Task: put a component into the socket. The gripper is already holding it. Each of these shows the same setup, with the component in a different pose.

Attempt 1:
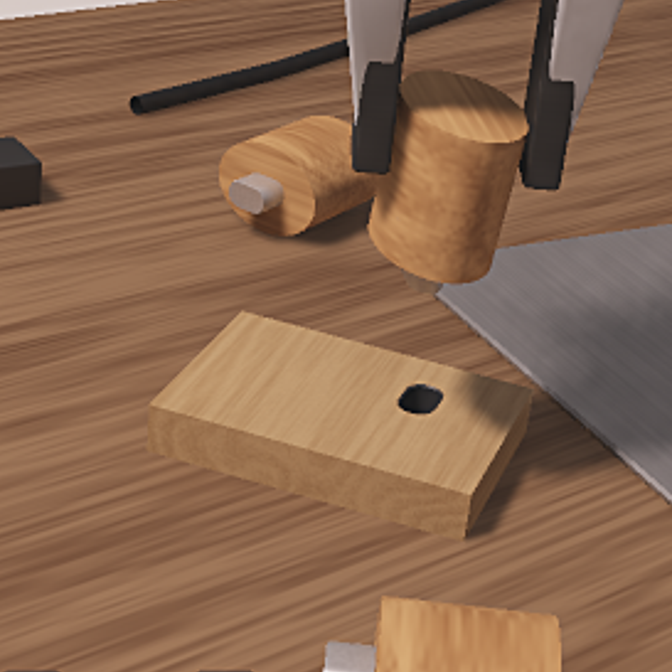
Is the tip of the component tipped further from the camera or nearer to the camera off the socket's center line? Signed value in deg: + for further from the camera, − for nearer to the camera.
+1

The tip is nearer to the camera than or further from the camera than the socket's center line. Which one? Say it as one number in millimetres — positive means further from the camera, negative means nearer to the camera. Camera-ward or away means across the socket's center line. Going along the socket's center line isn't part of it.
-8.6

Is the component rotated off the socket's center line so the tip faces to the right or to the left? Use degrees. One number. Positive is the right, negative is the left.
-6

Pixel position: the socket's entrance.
(420,399)

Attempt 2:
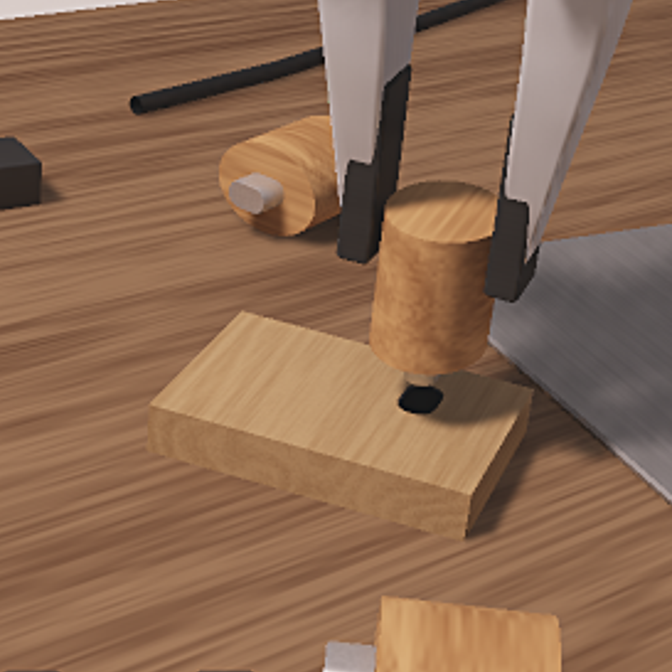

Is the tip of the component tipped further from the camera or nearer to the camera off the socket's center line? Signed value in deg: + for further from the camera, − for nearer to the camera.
0

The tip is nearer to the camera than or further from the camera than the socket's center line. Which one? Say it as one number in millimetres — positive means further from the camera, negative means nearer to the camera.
0.0

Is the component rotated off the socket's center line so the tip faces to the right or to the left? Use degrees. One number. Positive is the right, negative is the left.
0

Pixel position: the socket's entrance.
(420,399)

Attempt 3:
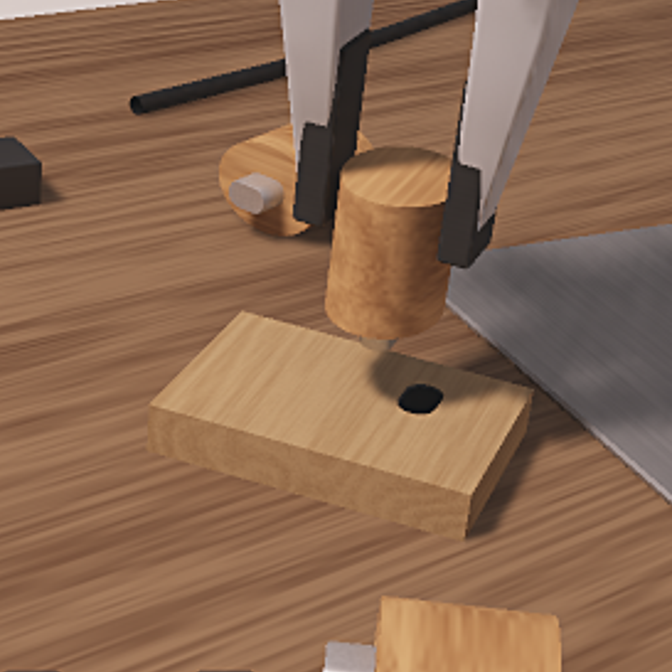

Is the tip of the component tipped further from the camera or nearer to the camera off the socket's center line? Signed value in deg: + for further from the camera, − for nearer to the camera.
+1

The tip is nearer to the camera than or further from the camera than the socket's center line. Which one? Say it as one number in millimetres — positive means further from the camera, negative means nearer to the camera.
+3.0

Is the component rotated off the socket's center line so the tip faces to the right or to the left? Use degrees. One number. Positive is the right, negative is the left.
-1

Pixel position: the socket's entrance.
(420,399)
